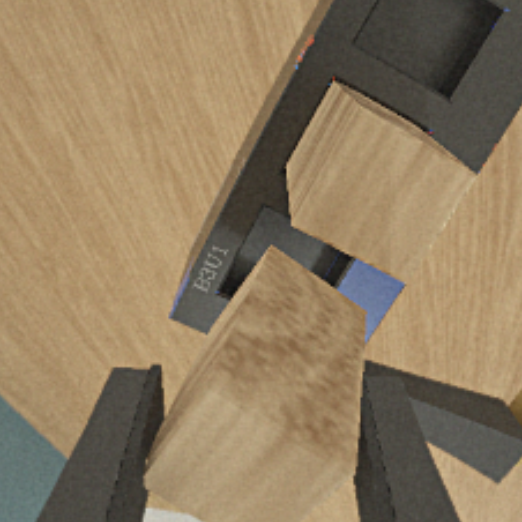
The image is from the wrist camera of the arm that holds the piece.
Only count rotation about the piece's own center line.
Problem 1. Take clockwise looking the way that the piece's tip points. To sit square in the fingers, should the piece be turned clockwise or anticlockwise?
Anticlockwise
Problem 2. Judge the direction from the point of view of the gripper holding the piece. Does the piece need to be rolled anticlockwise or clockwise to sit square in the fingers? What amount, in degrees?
31 degrees anticlockwise
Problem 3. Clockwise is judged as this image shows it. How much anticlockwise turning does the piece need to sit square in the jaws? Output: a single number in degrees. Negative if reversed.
31
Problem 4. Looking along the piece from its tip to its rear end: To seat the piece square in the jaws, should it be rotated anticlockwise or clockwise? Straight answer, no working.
Clockwise
